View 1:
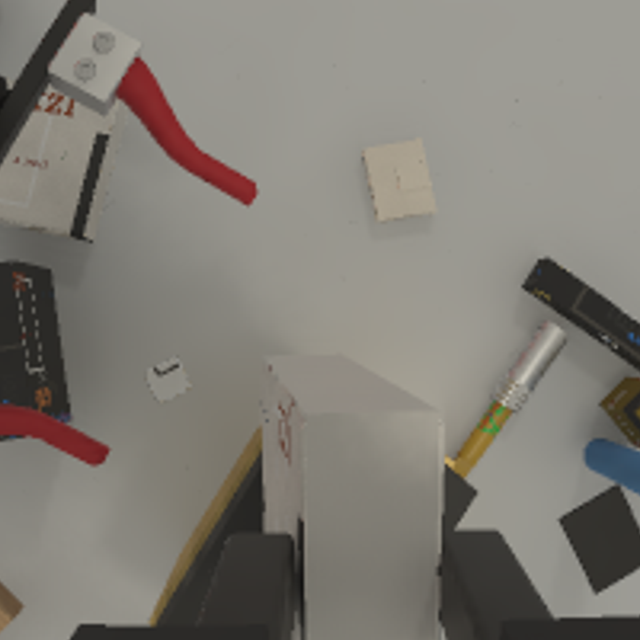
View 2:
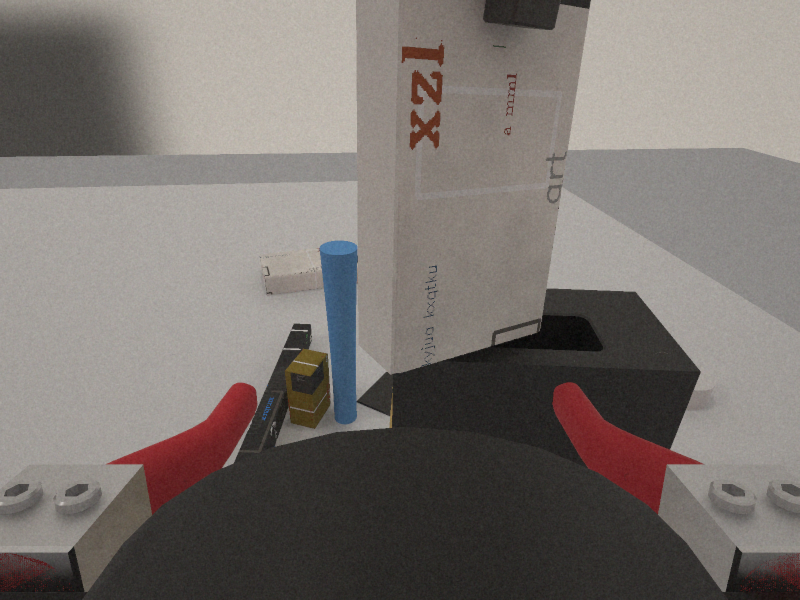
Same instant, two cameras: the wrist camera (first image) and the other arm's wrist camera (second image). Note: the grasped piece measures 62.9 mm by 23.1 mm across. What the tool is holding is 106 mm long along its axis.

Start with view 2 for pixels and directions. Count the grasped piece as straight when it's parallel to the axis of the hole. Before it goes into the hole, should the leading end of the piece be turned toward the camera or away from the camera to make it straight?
away
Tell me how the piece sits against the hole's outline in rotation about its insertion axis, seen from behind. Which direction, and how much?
Counterclockwise, 33 degrees
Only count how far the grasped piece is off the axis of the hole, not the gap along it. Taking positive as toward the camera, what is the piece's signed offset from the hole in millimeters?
+15 mm
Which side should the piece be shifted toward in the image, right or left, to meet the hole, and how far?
Right, 19 mm
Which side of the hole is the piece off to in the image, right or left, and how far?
Left, 19 mm
